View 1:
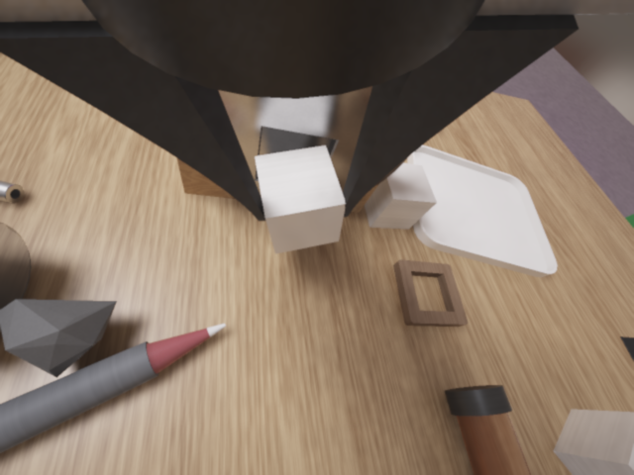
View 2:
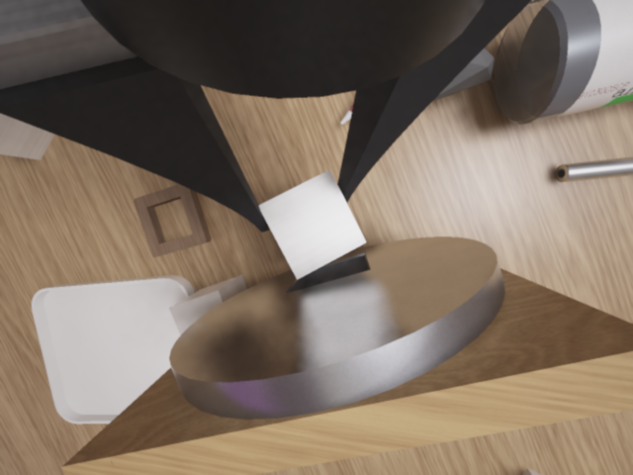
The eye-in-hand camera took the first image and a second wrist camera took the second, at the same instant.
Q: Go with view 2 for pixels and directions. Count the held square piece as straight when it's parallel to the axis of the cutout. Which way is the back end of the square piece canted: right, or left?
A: It's canted left.
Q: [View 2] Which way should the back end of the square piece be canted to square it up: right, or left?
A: It should be canted right.
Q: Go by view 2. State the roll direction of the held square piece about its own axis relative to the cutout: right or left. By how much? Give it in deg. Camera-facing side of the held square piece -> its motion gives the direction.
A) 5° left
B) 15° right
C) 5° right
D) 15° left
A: B
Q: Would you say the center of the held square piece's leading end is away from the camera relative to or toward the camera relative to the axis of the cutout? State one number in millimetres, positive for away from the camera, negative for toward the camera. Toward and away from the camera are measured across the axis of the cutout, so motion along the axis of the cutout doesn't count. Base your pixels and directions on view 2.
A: 3.5
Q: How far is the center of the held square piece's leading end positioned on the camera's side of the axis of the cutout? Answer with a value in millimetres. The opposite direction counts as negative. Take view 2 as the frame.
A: -3.5
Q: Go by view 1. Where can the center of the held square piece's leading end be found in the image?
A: (293, 175)
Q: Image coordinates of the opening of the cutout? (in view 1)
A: (293, 161)
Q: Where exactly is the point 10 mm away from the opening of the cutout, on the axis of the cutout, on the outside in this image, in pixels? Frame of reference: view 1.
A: (294, 173)
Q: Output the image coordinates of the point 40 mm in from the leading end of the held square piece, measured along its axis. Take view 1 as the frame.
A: (306, 228)
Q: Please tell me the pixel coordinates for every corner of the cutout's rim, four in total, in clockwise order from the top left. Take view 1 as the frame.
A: (262, 127), (336, 141), (316, 187), (256, 179)
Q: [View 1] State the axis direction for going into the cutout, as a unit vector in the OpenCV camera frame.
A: [-0.07, -0.87, 0.49]
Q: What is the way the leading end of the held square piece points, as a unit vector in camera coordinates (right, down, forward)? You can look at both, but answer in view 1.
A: [-0.23, -0.86, 0.46]
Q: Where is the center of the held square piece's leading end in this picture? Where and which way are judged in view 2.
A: (326, 256)
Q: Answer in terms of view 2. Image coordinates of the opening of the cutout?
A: (329, 270)
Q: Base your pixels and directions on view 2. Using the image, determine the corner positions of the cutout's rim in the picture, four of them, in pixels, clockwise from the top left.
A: (301, 271), (363, 253), (368, 269), (287, 292)
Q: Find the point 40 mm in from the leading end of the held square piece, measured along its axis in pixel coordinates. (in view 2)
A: (294, 195)
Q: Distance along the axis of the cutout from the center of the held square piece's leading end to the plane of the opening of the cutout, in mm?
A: 8.1 mm
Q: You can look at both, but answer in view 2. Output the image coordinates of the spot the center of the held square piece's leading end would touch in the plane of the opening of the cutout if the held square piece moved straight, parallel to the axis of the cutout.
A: (330, 269)
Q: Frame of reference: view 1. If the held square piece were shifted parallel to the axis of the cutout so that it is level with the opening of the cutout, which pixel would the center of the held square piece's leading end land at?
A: (292, 165)
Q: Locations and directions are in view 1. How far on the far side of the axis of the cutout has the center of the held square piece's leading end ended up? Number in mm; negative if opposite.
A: 3.4
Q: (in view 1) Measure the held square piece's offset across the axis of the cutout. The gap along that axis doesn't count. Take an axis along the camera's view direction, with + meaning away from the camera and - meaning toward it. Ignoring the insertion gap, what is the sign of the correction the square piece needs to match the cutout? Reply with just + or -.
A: -
